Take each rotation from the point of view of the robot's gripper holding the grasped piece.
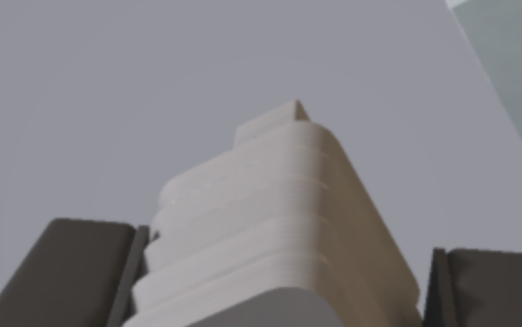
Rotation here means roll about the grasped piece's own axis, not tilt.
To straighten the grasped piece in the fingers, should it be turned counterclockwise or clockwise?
clockwise
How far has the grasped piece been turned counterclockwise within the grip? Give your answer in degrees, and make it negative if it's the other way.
32
